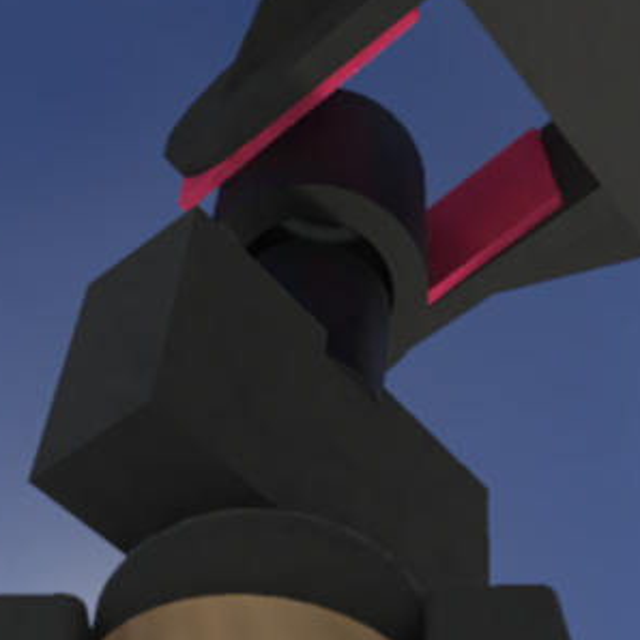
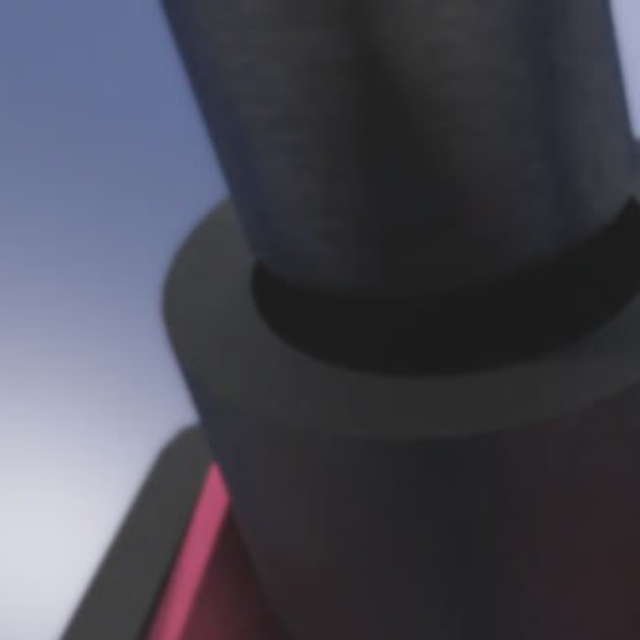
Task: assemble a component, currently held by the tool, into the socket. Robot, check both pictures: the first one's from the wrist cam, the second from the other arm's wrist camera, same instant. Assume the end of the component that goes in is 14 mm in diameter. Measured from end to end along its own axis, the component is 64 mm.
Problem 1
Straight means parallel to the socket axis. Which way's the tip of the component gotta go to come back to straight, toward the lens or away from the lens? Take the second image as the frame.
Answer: Away

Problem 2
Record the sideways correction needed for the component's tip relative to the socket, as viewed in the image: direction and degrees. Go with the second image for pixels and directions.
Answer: Left, 4°
